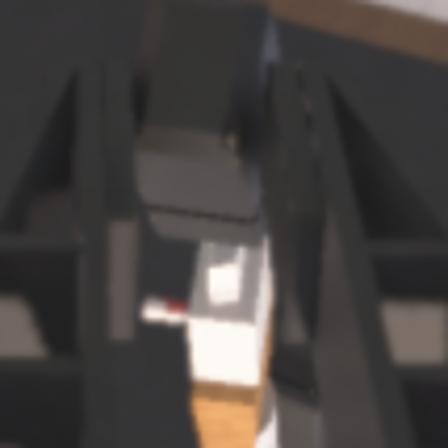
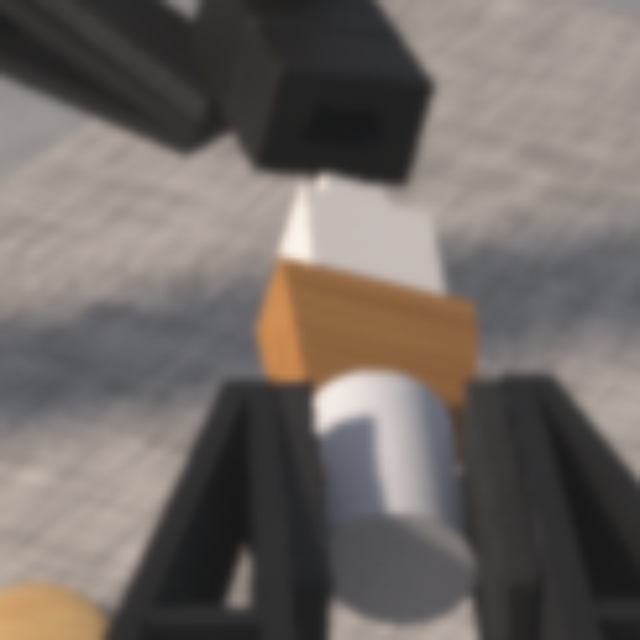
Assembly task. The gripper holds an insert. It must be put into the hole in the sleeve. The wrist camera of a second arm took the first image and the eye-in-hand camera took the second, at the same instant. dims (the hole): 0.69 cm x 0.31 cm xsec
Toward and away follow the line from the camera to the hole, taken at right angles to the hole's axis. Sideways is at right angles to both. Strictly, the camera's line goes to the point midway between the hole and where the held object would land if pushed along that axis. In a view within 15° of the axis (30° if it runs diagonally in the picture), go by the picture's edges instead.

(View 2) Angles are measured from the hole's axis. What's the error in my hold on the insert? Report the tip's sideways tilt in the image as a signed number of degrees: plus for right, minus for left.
9.5°
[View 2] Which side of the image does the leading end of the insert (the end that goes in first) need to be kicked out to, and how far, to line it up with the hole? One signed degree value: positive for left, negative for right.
9.5°
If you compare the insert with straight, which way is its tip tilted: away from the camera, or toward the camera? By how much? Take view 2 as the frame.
Away from the camera, 7.7 degrees
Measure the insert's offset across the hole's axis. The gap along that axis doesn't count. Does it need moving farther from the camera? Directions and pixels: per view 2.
Yes.
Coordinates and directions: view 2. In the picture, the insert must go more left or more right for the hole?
More right
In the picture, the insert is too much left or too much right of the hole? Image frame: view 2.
Too much left
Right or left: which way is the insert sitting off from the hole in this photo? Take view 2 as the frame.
left
